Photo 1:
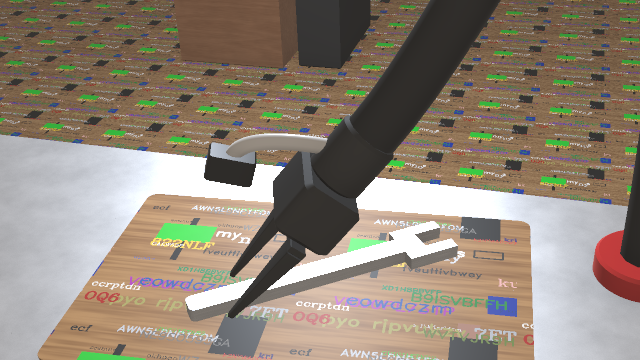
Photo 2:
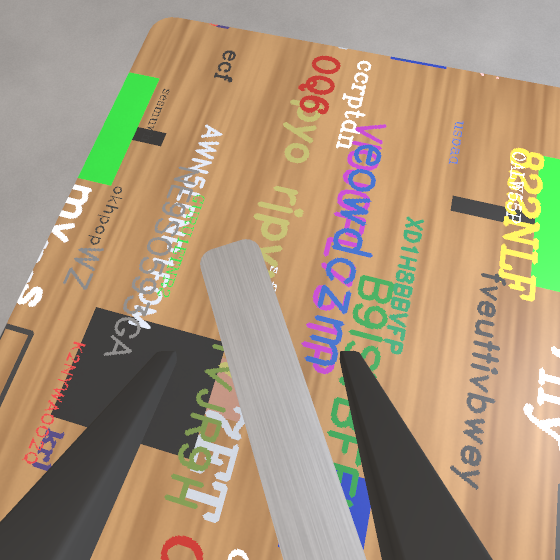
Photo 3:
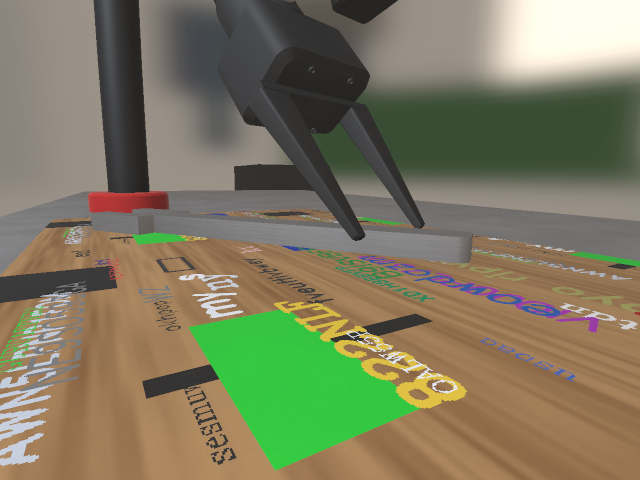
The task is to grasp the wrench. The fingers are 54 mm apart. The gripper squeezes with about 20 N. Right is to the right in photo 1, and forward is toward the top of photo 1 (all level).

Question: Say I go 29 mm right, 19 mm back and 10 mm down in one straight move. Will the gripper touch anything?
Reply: Yes.
